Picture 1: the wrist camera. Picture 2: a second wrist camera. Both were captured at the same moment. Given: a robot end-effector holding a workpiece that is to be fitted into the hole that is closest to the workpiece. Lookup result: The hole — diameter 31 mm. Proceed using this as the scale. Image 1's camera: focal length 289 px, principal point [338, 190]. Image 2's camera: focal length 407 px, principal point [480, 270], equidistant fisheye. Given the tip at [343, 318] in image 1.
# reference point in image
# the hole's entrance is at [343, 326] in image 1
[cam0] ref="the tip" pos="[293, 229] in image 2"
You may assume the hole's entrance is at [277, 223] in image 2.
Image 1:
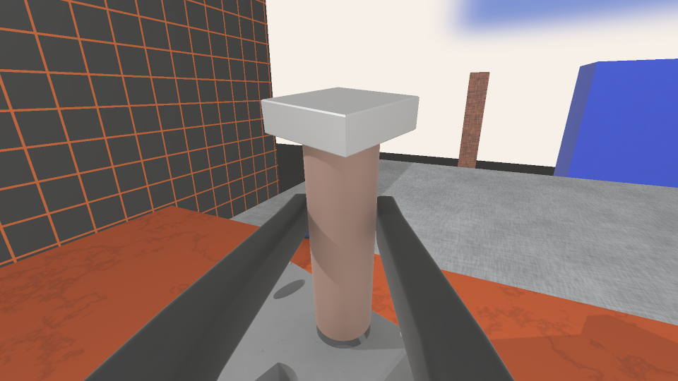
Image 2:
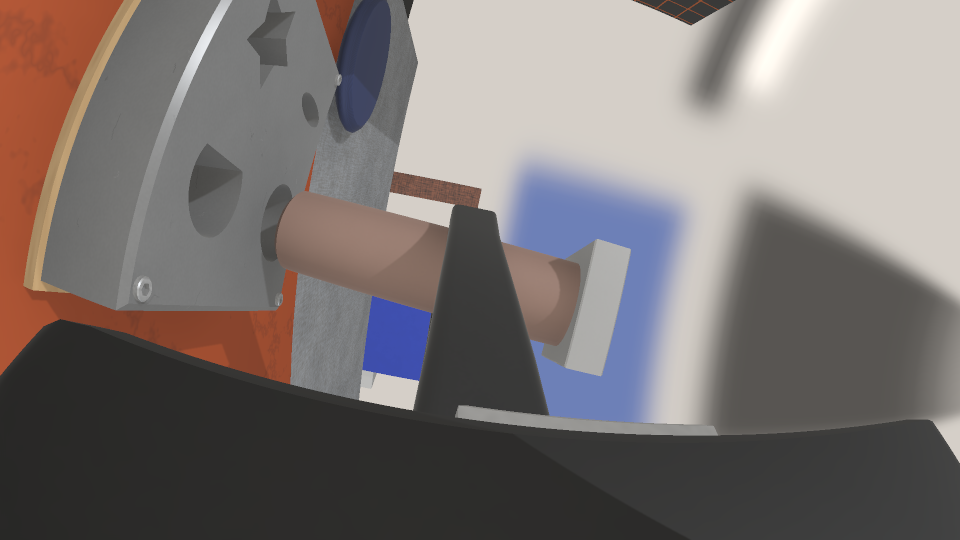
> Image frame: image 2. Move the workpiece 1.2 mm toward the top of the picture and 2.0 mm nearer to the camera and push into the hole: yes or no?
No. That move goes the wrong way. Tilt the workpiece's rear end 4° toward the top of the picture and 7° further from the camera, pivoting on its tip. Move the workpiece 1.2 mm toward the top of the picture and 2.0 mm further from the camera. Then slide it straight in.
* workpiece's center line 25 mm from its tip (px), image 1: [342, 284]
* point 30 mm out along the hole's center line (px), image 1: [343, 281]
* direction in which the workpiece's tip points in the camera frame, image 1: [0.01, 0.89, 0.46]
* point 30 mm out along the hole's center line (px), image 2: [348, 236]
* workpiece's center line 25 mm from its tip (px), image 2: [350, 245]
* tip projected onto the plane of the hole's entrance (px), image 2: [275, 225]
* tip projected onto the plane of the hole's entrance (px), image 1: [343, 329]
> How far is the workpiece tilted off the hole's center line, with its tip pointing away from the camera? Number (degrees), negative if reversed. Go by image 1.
8
